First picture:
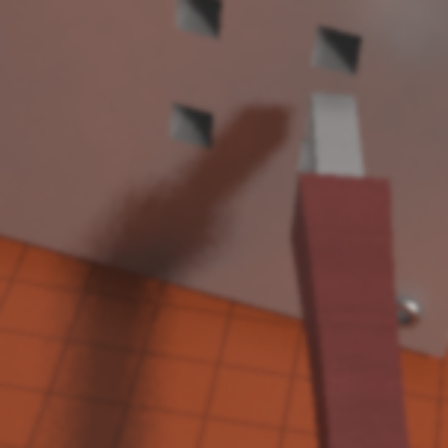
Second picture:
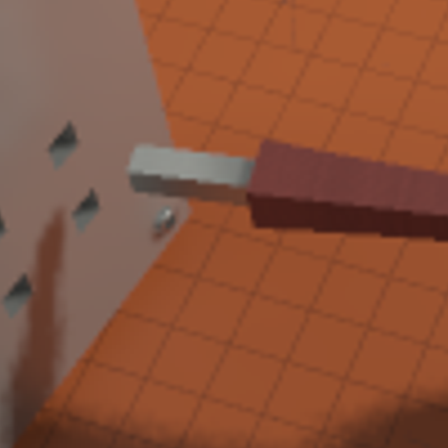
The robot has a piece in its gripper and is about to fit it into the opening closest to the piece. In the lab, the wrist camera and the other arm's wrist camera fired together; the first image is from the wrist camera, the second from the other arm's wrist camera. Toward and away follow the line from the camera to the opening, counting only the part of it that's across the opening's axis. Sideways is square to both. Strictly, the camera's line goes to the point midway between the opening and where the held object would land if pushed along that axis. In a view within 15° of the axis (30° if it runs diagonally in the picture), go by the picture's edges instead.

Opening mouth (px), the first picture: x=336, y=50
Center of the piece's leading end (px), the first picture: x=330, y=110
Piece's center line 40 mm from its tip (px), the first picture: x=359, y=415
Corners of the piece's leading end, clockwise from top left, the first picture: x=311, y=90, x=354, y=94, x=348, y=130, x=306, y=126
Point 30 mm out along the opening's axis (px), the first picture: x=239, y=225
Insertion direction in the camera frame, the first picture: [0.22, -0.65, 0.73]
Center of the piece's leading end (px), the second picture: x=134, y=168
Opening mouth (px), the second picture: x=63, y=146
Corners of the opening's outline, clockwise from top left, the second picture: x=70, y=120, x=78, y=144, x=56, y=171, x=47, y=148
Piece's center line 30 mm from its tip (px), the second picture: x=385, y=199
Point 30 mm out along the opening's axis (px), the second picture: x=278, y=245
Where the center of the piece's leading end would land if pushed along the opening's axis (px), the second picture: x=75, y=141
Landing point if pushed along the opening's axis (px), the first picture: x=353, y=66

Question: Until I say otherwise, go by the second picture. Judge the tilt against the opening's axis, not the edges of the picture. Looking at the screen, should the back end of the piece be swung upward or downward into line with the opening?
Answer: downward

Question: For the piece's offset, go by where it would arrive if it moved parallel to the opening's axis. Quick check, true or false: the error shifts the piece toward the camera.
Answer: False

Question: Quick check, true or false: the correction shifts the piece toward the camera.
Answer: True

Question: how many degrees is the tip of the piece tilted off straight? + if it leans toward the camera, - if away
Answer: +9°

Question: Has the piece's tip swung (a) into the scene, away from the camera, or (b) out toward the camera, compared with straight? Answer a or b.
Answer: b

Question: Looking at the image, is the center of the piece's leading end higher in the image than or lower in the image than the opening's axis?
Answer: Higher

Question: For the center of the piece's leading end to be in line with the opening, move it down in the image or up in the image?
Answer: Down

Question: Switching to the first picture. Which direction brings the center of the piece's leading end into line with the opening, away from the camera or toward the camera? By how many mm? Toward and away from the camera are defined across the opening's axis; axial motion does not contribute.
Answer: Toward, 0.6 mm
